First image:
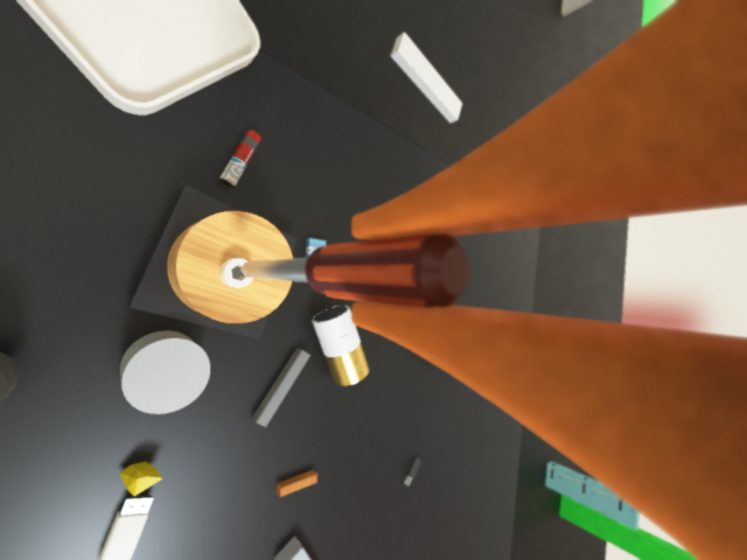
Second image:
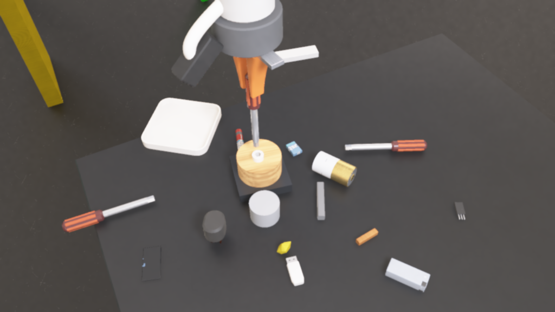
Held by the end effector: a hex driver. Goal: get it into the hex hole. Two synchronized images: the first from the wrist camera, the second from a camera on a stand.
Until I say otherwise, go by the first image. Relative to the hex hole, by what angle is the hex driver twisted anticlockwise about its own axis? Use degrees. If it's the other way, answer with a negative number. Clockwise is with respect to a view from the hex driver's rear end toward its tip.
21
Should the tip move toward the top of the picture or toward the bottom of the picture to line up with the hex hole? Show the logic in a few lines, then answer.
Tip at (249, 269), hex hole at (239, 272)
Gap along the axis ≈ 18.4 mm
Pushed straight in, it lands at (238, 269)
Its miss has a component of 3.3 px toward the top of the picture
Scale that way ≈ 1.75 px/mm
Offset = 3.3 / 1.75 = 1.9 mm
So: down
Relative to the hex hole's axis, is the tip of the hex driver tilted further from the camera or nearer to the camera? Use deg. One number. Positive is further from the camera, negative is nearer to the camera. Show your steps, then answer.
If it were straight, the hex driver would be seen about 18° from end-on
It's seen about 19° from end-on
Its rear end leans 19 - 18 = 1° further from the camera, so its tip points nearer to the camera
So: -1
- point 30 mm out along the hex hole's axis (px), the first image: (258, 273)
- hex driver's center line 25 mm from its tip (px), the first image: (267, 269)
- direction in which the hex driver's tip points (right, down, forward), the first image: [-0.65, -0.02, 0.76]
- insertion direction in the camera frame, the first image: [-0.65, -0.02, 0.76]
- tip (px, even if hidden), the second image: (256, 145)
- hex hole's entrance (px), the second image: (257, 154)
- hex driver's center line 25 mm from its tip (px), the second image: (255, 133)
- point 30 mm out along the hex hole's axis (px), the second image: (256, 140)
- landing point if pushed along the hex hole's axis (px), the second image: (256, 153)
